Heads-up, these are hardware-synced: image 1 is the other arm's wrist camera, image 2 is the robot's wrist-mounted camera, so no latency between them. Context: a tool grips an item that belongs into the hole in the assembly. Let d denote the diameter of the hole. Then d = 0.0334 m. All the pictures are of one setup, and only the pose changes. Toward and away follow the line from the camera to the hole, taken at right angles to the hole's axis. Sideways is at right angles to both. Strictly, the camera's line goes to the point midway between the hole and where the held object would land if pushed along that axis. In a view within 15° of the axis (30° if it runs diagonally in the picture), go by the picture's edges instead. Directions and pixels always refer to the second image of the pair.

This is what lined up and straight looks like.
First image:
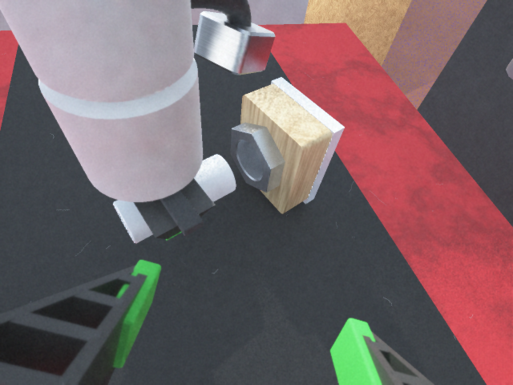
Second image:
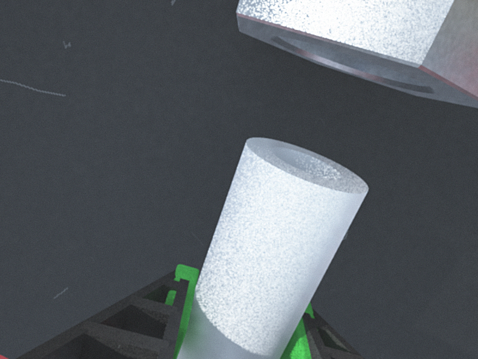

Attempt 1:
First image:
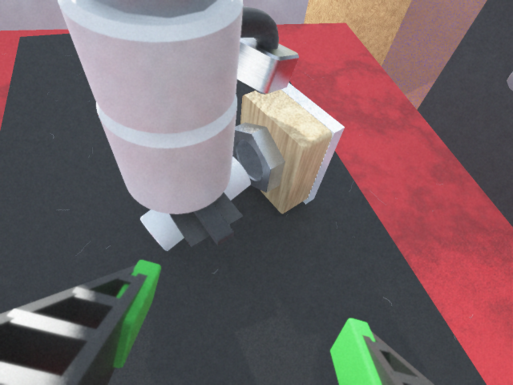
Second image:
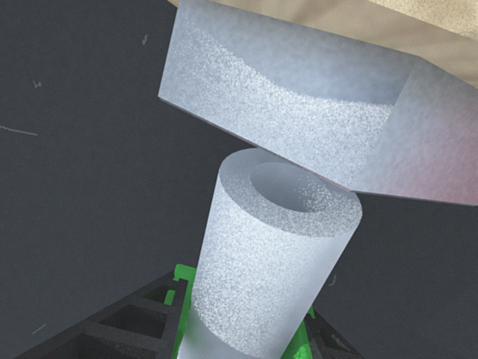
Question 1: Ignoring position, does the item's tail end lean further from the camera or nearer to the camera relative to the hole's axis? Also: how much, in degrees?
Further, 12.8 degrees
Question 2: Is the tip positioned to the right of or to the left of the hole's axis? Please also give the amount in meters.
Right, 0.001 m
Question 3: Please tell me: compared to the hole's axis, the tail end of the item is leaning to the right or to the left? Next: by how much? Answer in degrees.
Right, 1.5 degrees
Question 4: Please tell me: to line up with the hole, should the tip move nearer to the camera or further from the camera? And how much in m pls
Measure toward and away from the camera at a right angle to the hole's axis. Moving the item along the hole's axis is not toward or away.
Nearer, 0.003 m
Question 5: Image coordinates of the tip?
(290, 184)

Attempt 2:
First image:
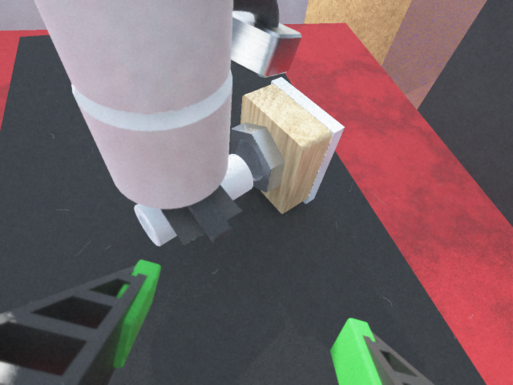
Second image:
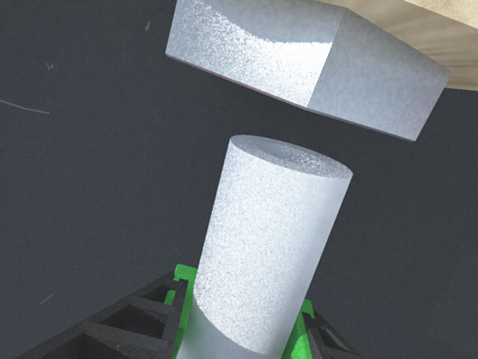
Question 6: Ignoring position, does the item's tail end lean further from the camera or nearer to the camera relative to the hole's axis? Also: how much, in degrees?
Nearer, 0.9 degrees
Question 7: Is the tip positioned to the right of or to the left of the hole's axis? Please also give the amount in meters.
Right, 0.006 m
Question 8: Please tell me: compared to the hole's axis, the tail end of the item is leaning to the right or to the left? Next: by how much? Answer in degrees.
Right, 4.3 degrees
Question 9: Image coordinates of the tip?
(290, 154)

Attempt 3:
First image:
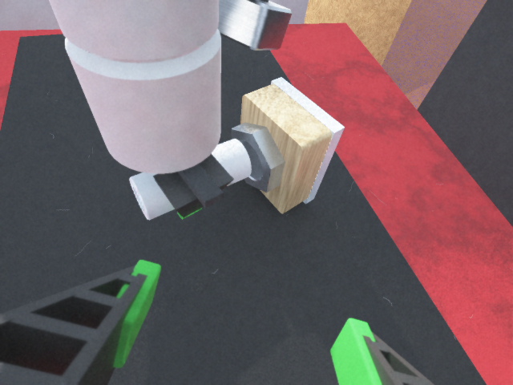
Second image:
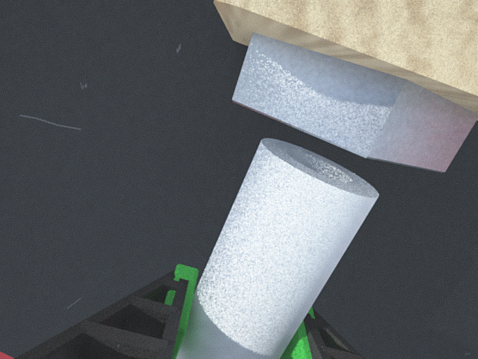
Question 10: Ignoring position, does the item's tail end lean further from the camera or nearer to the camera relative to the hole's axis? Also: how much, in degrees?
Nearer, 2.3 degrees
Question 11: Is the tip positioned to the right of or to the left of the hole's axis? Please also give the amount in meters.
Right, 0.002 m
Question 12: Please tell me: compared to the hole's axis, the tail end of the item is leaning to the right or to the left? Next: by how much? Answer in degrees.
Left, 3.2 degrees
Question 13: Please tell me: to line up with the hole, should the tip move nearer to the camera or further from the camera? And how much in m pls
Further, 0.007 m
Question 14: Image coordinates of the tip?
(318, 164)

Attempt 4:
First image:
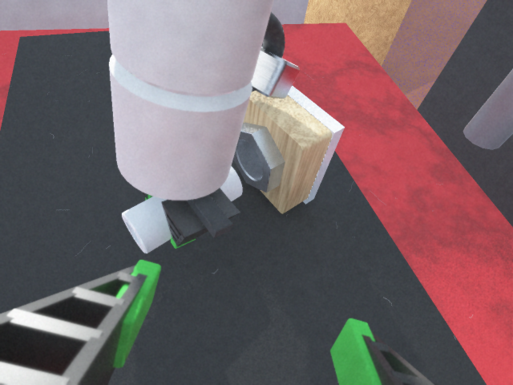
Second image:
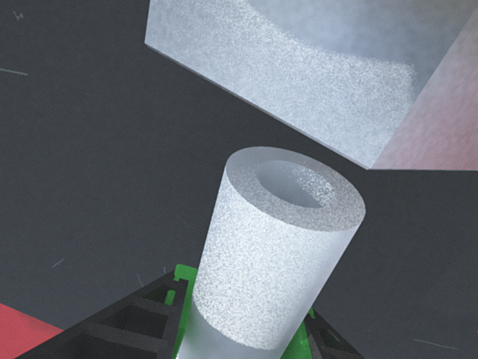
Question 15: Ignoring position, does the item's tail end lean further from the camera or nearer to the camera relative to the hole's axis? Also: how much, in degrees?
Nearer, 0.5 degrees
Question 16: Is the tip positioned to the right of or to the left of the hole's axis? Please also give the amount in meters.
Right, 0.004 m
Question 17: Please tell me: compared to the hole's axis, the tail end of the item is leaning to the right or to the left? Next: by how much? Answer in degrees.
Right, 4.0 degrees
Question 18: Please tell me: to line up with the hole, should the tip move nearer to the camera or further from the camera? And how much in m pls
Nearer, 0.004 m
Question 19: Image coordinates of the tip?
(295, 181)

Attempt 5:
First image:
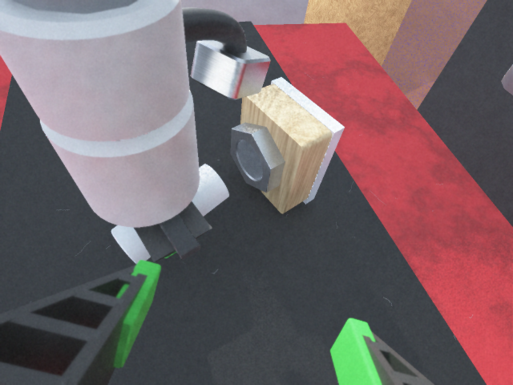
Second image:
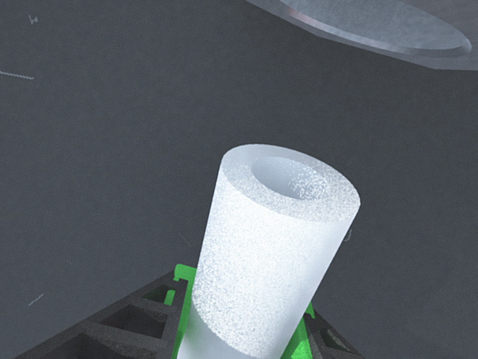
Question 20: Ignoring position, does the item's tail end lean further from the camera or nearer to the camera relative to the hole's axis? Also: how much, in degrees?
Further, 10.2 degrees
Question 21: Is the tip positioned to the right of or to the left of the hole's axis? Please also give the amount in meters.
0.000 m
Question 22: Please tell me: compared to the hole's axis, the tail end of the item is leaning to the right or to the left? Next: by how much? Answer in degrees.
Right, 2.3 degrees
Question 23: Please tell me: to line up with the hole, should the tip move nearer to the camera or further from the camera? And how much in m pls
Nearer, 0.003 m
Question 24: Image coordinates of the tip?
(290, 176)
